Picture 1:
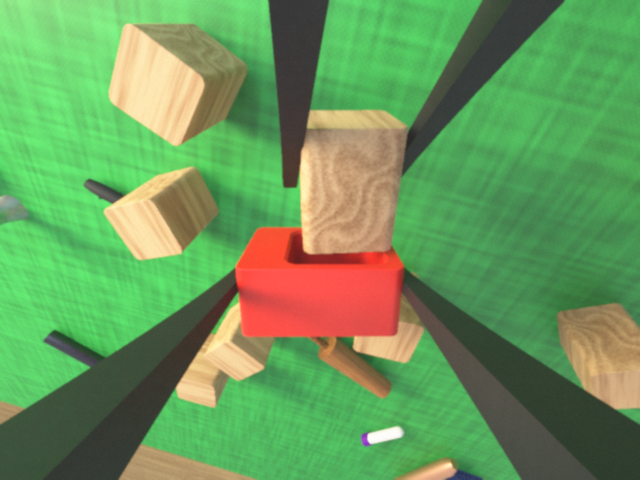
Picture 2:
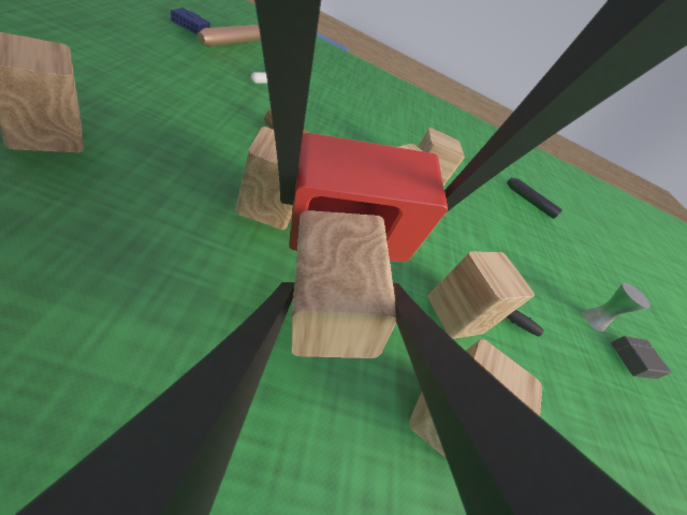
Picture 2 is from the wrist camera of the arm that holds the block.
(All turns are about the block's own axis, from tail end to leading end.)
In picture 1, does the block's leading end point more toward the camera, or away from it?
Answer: away
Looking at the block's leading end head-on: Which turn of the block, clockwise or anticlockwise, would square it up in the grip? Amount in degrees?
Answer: 6 degrees clockwise
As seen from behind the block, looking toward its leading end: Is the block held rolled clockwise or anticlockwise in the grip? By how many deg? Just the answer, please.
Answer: 6 degrees clockwise
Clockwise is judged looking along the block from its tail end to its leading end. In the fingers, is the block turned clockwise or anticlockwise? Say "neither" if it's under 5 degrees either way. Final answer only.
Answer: clockwise
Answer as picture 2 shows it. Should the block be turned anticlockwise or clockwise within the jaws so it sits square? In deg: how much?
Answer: 6 degrees anticlockwise
